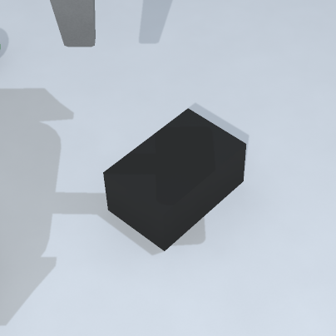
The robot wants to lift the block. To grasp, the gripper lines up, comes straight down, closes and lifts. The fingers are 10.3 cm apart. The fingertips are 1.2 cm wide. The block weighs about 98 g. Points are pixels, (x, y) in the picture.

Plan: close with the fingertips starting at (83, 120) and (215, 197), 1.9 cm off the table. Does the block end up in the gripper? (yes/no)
yes
